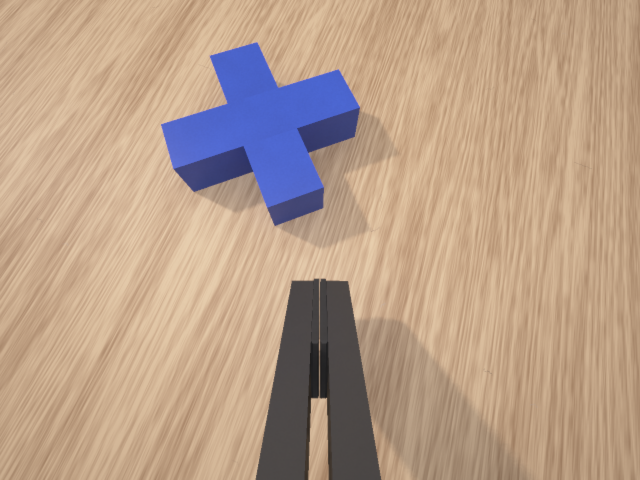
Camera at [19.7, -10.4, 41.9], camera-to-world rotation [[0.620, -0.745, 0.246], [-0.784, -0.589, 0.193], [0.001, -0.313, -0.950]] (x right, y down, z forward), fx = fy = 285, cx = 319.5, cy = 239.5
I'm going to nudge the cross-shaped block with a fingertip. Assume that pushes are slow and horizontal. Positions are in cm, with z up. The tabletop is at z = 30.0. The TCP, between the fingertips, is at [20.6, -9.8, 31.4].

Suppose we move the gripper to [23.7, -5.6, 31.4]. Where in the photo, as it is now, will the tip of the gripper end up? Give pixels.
[287, 180]

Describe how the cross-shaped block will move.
It slides along with almost no turn.

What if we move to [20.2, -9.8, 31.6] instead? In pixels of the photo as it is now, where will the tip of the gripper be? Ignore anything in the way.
[313, 310]

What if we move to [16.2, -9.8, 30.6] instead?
[241, 405]

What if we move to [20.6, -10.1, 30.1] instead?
[325, 309]

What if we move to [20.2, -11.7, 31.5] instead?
[357, 345]

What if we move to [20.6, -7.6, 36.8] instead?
[233, 204]

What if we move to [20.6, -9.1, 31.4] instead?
[304, 290]
